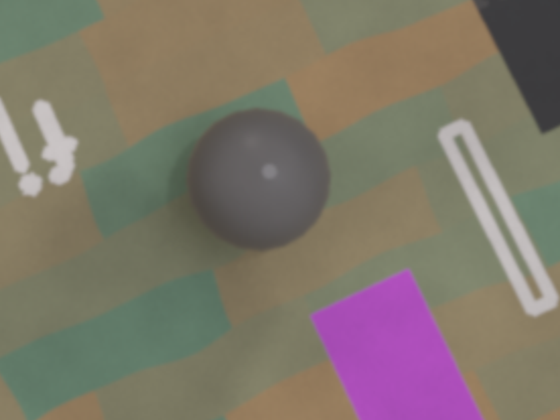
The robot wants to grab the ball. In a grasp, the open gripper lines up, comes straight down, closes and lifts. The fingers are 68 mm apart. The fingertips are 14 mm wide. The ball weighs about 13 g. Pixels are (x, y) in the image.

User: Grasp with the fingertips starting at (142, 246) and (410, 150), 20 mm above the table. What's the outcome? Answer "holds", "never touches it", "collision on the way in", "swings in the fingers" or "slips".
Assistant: holds
